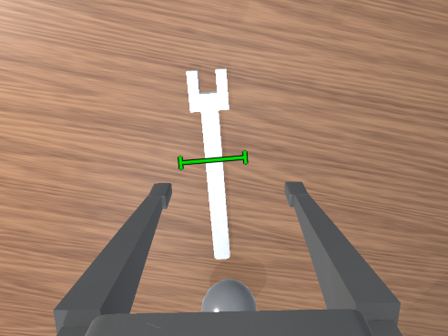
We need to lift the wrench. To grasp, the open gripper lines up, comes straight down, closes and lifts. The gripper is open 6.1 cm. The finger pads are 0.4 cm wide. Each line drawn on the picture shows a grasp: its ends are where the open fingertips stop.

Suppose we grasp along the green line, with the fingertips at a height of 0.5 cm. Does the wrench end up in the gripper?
Yes.
